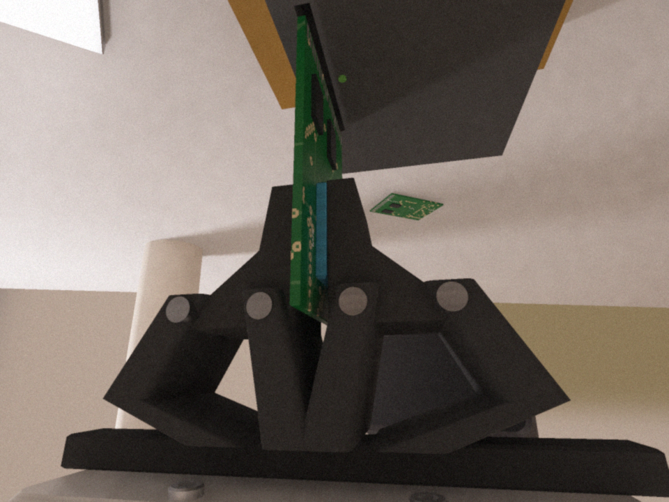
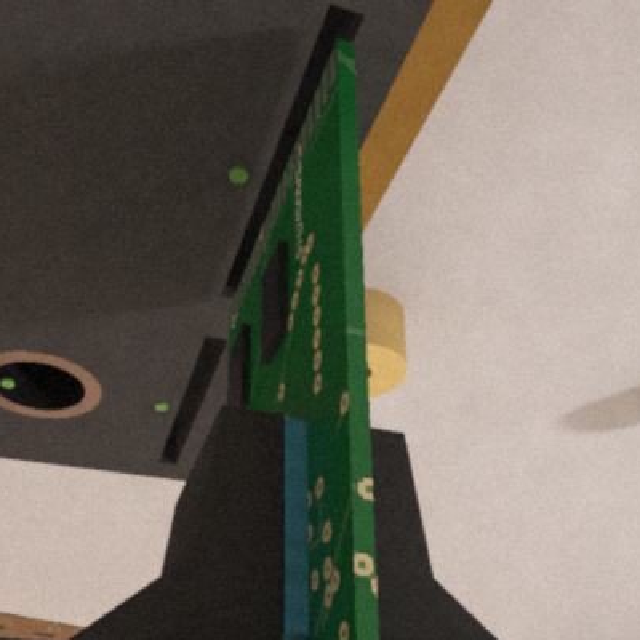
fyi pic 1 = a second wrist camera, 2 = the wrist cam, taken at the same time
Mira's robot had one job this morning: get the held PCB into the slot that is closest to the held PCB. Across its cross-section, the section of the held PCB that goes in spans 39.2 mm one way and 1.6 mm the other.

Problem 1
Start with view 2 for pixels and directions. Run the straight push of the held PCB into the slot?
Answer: Yes. It's lined up and straight, so push it straight in.
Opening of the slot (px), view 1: (324, 81)
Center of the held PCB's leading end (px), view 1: (323, 87)
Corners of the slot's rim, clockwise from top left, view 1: (293, 5), (309, 2), (345, 130), (334, 132)
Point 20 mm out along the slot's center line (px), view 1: (325, 150)
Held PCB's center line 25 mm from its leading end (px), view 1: (324, 177)
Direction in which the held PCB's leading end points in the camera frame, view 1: [-0.01, -0.95, 0.32]
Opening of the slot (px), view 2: (278, 182)
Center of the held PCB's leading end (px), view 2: (279, 200)
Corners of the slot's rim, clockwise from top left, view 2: (329, 4), (364, 14), (245, 300), (220, 295)
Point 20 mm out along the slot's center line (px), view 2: (279, 342)
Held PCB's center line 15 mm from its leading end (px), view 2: (280, 320)
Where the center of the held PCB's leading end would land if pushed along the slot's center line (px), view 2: (279, 184)
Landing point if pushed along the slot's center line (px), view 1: (323, 80)
